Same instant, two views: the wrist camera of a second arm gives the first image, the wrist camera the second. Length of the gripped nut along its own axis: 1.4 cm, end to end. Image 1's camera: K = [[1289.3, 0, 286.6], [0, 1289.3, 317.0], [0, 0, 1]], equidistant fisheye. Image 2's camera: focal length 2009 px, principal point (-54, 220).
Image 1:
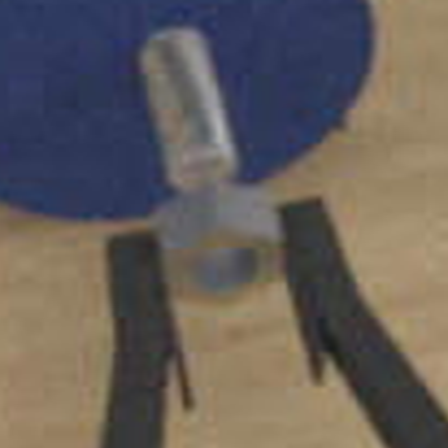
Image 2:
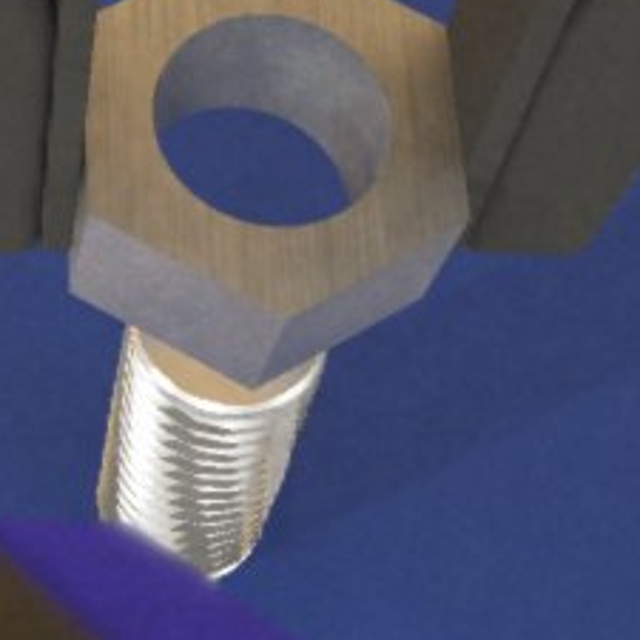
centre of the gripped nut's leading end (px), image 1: (213, 220)
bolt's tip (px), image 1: (203, 173)
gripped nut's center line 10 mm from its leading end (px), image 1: (221, 256)
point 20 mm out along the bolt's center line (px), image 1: (221, 247)
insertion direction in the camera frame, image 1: [-0.23, -0.86, 0.46]
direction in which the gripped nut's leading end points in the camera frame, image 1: [-0.20, -0.82, 0.54]
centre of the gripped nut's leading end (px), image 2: (239, 204)
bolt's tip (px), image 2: (229, 321)
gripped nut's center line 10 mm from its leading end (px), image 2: (262, 142)
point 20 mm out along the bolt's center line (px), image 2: (265, 185)
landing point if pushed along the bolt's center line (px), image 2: (222, 271)
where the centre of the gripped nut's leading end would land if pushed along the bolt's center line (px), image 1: (204, 183)
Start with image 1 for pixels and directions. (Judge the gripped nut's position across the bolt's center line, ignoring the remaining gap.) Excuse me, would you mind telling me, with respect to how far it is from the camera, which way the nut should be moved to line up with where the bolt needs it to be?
Nearer the camera
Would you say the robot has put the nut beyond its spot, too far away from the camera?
Yes
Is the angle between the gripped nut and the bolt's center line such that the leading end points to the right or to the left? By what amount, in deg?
1° right
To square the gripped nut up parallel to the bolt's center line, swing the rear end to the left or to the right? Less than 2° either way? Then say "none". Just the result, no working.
none
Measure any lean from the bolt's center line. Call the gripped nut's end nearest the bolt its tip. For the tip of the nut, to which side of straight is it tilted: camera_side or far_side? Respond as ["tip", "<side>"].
["tip", "far_side"]
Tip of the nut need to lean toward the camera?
Yes
